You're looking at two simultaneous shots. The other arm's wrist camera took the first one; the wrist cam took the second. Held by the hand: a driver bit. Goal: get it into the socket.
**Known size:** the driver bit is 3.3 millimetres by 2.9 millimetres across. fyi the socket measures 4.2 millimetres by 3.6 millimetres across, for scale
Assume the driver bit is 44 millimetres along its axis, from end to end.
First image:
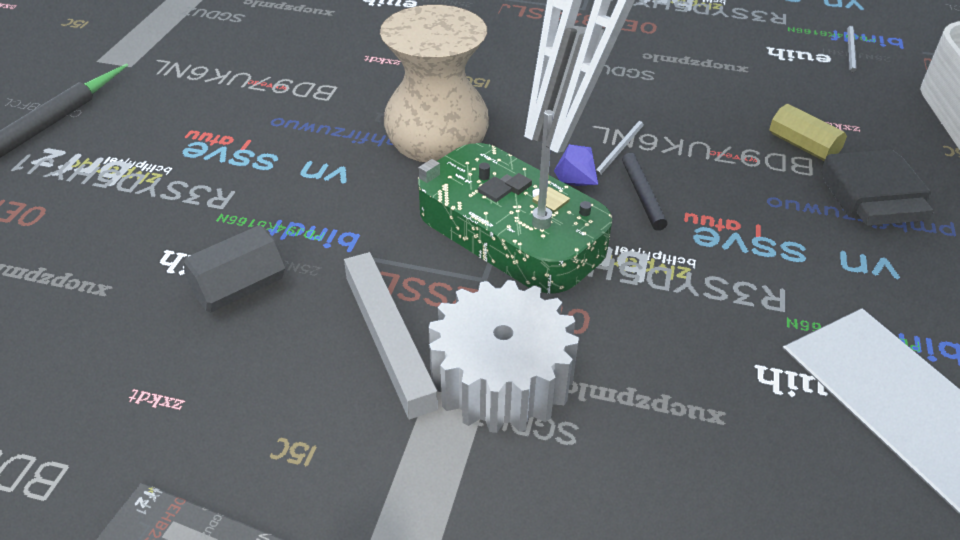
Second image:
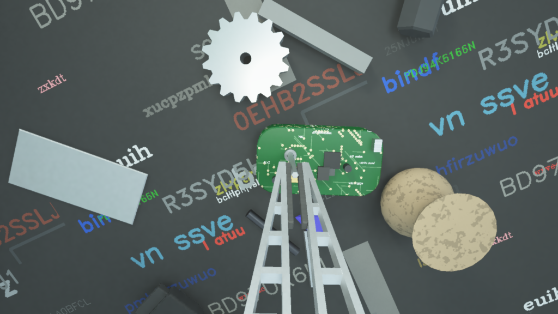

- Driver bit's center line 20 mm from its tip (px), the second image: (292, 162)
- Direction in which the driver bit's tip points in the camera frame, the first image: [-0.01, 0.72, 0.69]
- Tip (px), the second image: (290, 154)
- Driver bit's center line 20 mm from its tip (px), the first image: (544, 170)
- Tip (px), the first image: (541, 214)
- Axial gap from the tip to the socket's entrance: 0 mm
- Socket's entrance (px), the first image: (542, 213)

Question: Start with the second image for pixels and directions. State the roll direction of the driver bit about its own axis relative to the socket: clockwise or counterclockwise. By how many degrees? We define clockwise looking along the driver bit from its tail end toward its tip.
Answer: Unclear from this view: probably between 21° clockwise and 13° counterclockwise. I'd look again from closer, or from another side.
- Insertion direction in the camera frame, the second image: [-0.01, -0.22, 0.98]

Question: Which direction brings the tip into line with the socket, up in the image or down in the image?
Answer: Down

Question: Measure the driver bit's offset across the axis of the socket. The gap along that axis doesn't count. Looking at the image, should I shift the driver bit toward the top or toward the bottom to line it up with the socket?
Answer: Shift it toward the bottom of the image.
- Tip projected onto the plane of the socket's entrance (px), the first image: (541, 214)
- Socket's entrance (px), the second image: (290, 155)
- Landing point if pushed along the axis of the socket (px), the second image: (290, 154)
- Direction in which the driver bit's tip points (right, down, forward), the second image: [-0.01, -0.22, 0.98]
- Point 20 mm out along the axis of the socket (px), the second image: (292, 163)
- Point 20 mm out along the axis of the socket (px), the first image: (545, 169)
